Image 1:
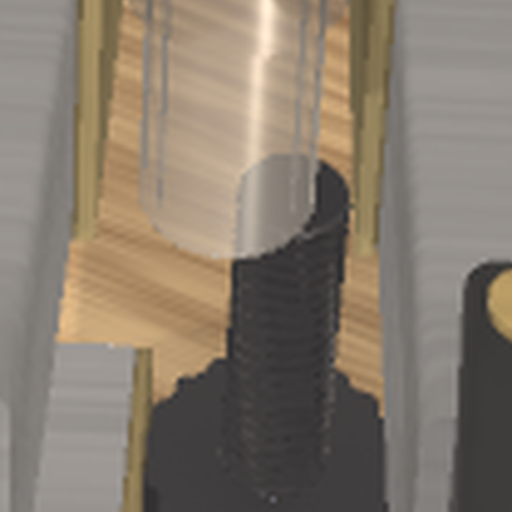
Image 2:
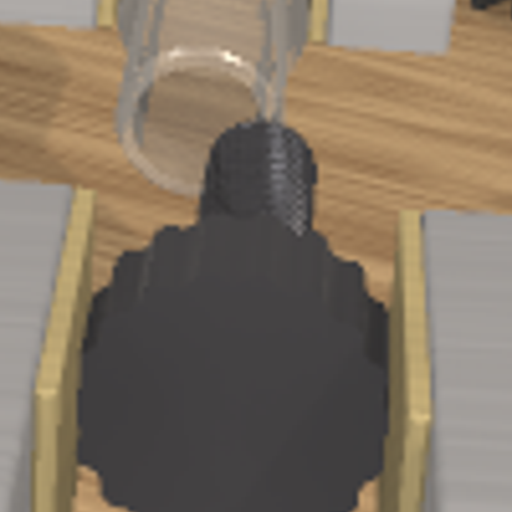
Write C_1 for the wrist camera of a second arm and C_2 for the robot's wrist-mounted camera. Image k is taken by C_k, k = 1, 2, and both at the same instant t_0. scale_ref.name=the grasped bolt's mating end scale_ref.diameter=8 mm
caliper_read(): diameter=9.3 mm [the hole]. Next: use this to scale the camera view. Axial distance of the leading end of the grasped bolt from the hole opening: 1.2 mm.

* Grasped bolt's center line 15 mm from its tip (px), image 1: [280, 356]
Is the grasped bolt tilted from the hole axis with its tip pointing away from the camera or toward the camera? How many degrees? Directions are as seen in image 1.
1° away
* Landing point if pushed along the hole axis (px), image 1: [295, 176]
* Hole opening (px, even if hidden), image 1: [226, 197]
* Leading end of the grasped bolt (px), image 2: [261, 167]
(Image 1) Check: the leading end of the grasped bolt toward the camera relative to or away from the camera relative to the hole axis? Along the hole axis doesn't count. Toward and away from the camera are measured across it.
Away
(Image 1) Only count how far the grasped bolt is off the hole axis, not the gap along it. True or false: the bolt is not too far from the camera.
False
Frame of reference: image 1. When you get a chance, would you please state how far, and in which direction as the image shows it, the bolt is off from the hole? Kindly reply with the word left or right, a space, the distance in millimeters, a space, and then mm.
right 4.6 mm
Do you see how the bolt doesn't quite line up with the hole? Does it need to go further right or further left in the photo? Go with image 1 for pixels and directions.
It needs to go further left.
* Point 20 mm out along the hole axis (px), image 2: [178, 272]
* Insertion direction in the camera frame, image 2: [0.02, -0.33, 0.94]
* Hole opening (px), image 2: [198, 125]
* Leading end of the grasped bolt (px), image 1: [295, 190]
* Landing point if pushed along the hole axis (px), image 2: [262, 159]
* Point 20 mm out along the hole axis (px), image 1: [216, 416]
